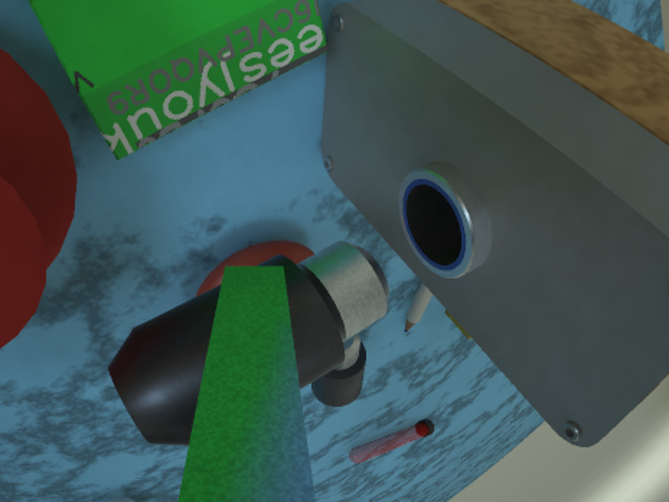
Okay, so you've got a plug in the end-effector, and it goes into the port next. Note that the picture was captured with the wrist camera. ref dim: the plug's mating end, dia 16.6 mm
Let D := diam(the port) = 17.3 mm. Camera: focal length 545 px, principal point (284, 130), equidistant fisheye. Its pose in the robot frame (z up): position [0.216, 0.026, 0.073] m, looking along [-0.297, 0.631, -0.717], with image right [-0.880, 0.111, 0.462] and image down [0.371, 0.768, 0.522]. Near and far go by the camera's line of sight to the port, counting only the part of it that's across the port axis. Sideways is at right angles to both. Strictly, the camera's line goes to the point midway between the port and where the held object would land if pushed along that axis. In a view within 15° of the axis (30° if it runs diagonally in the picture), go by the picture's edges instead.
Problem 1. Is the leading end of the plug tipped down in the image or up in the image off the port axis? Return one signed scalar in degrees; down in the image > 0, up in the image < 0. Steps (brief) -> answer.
Leading end at (369, 273)
30 mm back along its center line: (229, 354)
If it were straight, that would be at (221, 334)
The difference has a component of 21.4 px down in the image
At about 5.79 px/mm, that's 21.4 / 5.79 = 3.7 mm
Its back end leans asin(3.7 / 30) = 7° that way, so its leading end points up in the image
Final answer: -7
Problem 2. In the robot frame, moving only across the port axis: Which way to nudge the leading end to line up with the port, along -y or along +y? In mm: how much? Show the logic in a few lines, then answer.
Move down in the image ≈ -3.4 mm, along [0.08, 0.54, 0.84]
Move farther from the camera ≈ -1.2 mm, along [0.12, 0.83, -0.55]
y: -3.4 × 0.54 + -1.2 × 0.83 = -2.8 mm
Final answer: -y, 2.8 mm
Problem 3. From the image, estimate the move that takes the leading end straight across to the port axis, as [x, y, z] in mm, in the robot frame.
[-0.4, -2.9, -2.2]
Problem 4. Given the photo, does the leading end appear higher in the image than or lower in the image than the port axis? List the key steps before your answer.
Leading end at (369, 273), port at (432, 225)
Gap along the axis ≈ 16.5 mm
Pushed straight in, it lands at (436, 242)
Its miss has a component of 16.8 px down in the image
Scale that way ≈ 4.93 px/mm
Offset = 16.8 / 4.93 = 3.4 mm
Final answer: Lower
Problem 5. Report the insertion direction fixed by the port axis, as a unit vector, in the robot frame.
[-0.99, 0.14, 0.00]
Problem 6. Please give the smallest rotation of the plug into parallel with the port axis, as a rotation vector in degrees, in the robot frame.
[1, 4, -6]
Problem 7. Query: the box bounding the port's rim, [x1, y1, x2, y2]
[406, 184, 461, 265]
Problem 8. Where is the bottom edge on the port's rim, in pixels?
(450, 264)
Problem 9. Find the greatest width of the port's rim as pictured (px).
85 px
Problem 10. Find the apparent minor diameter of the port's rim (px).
48 px
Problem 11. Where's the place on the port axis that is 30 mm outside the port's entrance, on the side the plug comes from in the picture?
(301, 282)
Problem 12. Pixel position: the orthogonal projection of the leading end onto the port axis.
(364, 255)
